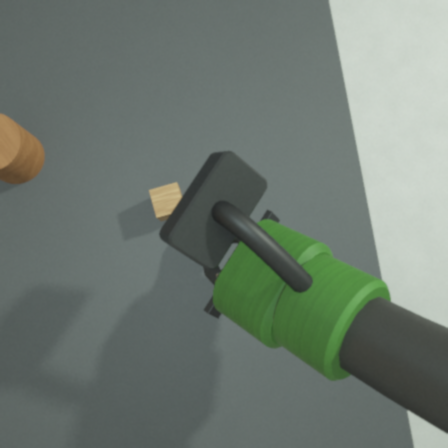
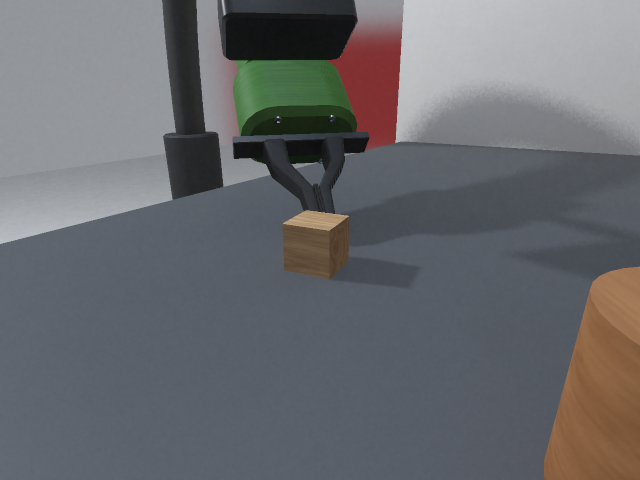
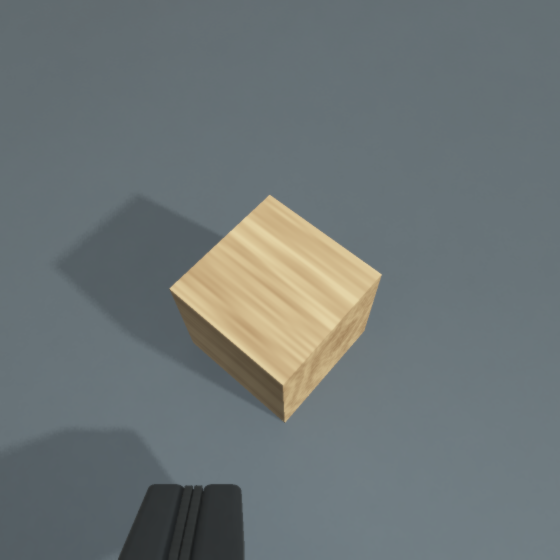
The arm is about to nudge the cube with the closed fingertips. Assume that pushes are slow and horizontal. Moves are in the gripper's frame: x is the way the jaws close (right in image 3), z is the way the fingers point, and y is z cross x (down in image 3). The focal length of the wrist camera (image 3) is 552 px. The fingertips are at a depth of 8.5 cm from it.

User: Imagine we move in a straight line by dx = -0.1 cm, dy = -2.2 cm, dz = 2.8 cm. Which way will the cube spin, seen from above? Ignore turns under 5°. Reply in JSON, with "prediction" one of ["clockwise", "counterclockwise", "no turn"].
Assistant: {"prediction": "clockwise"}

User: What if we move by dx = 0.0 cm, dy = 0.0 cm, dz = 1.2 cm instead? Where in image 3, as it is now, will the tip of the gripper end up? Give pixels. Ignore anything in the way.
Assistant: (207, 459)

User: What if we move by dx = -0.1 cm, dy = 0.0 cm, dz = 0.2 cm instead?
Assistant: (194, 506)
